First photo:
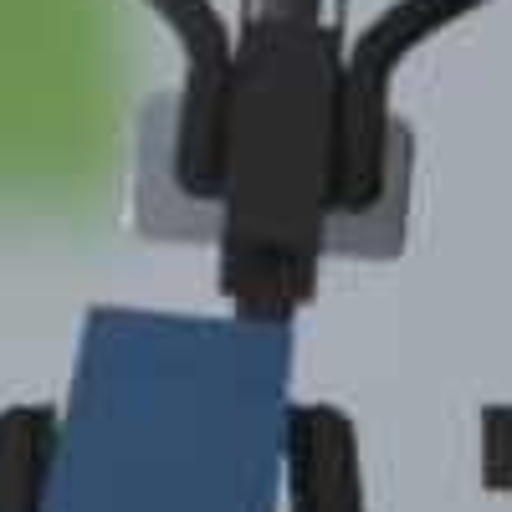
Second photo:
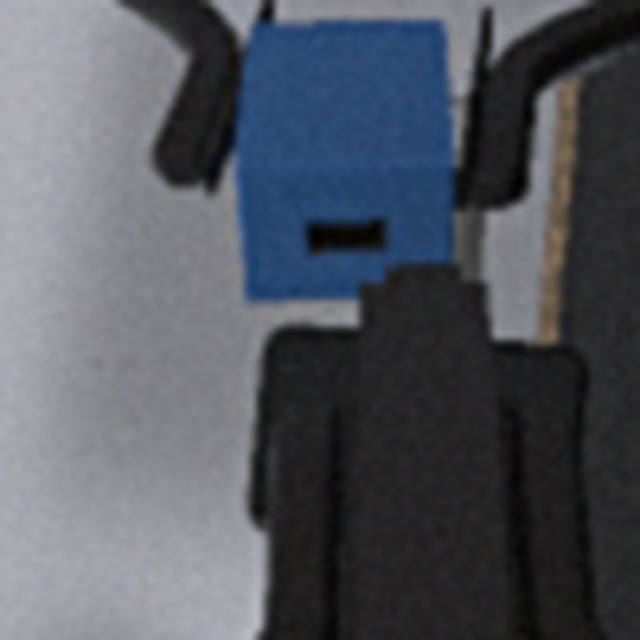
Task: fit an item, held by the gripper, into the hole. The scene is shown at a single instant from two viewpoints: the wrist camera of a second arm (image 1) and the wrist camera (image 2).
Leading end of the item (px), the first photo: (263, 320)
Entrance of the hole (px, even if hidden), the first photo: (190, 362)
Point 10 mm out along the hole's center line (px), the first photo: (202, 283)
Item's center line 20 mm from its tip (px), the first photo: (278, 172)
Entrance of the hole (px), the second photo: (346, 236)
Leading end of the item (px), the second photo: (422, 276)
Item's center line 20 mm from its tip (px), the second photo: (427, 456)
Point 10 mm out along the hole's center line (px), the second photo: (345, 312)
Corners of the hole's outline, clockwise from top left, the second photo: (308, 223), (383, 222), (384, 250), (310, 251)
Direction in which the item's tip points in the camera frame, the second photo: [0.00, -0.63, 0.78]
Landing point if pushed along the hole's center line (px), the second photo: (420, 221)
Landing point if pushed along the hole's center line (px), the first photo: (256, 380)
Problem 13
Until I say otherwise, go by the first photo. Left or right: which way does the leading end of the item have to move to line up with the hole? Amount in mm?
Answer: 6 mm left
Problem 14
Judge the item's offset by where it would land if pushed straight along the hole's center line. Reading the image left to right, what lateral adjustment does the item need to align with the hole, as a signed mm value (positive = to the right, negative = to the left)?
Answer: -6 mm
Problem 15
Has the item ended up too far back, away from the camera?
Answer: Yes
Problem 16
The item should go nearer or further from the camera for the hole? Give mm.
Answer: Nearer, 1 mm.
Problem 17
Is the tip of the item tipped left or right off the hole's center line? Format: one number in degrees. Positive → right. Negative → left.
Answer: 1
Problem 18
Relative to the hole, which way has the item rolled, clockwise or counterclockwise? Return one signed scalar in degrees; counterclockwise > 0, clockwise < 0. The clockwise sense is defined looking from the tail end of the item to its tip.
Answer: 0
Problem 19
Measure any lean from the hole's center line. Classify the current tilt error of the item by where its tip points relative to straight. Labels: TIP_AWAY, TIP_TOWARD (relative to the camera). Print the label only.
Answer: TIP_AWAY
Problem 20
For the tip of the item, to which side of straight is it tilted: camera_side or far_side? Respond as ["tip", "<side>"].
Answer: ["tip", "far_side"]
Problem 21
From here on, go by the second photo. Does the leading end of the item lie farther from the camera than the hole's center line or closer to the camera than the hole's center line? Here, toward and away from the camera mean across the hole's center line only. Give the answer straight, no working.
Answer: Closer
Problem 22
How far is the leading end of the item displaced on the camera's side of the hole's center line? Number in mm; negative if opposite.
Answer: 2
